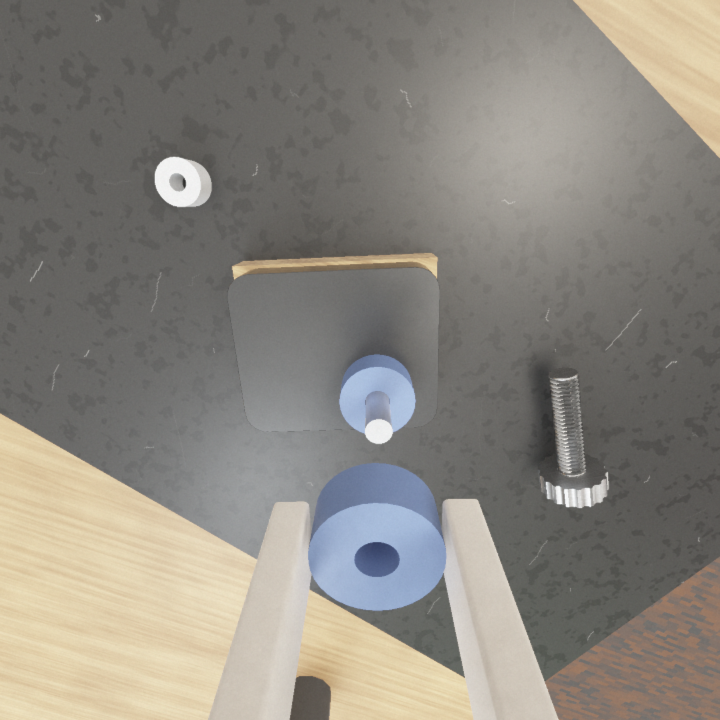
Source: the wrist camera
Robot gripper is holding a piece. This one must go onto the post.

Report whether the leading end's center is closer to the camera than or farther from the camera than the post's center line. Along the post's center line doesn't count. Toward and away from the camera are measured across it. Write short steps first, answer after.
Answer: Leading end at (375, 513), post at (378, 431)
Gap along the axis ≈ 52.5 mm
Pushed straight on, it lands at (373, 427)
Its miss has a component of 4.2 px closer to the camera
Scale that way ≈ 2.12 px/mm
Offset = 4.2 / 2.12 = 2.0 mm
Answer: closer
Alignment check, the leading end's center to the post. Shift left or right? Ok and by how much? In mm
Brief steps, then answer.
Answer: Leading end at (375, 513), post at (378, 431)
Gap along the axis ≈ 52.5 mm
Pushed straight on, it lands at (373, 427)
Its miss has a component of 5.0 px left
Scale that way ≈ 2.41 px/mm
Offset = 5.0 / 2.41 = 2.1 mm
Answer: 2.1 mm right
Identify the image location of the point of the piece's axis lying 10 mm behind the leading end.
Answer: (376, 538)
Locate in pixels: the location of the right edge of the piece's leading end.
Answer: (436, 512)
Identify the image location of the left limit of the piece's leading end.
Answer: (315, 515)
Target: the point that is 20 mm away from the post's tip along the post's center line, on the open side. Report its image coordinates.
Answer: (380, 458)
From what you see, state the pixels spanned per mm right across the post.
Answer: 2.4
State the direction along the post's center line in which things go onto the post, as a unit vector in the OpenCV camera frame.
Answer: [0.02, -0.35, 0.94]
